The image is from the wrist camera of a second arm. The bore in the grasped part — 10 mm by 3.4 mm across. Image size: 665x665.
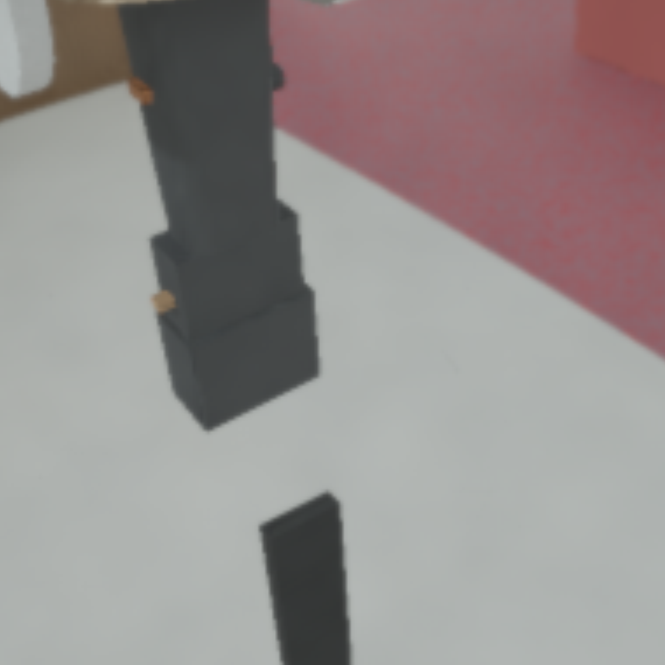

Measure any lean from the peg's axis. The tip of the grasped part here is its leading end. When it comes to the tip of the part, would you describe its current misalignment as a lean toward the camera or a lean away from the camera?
Away

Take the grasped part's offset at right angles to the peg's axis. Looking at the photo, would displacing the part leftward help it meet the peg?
No

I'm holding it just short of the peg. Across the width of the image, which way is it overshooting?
To the left.

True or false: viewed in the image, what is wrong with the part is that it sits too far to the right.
False

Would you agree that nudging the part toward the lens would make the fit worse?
No

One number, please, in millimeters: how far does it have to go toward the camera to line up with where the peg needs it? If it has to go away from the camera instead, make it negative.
+8.9 mm
